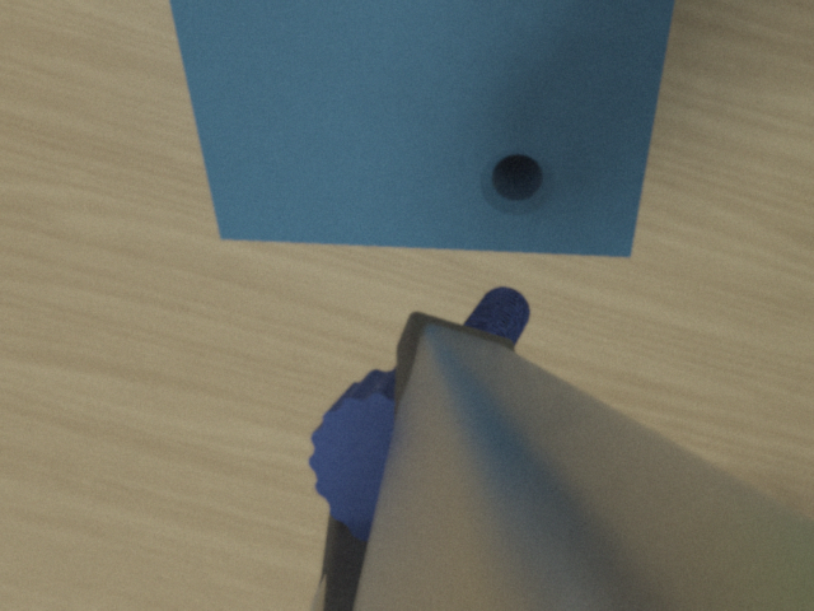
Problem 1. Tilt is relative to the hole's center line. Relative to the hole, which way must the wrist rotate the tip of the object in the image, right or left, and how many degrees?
Left, 12 degrees
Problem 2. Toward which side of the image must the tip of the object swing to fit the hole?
Left
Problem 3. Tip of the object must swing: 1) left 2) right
1
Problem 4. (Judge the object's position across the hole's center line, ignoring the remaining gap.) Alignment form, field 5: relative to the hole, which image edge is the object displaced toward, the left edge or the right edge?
Left edge
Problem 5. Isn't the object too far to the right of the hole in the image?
No
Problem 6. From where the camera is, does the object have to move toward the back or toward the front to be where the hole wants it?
front
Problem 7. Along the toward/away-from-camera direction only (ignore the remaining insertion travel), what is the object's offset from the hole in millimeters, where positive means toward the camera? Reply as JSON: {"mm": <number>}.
{"mm": -9.6}
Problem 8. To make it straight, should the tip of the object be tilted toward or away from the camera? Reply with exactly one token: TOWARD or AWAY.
TOWARD
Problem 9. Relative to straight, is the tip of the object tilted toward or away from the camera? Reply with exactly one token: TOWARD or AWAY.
AWAY
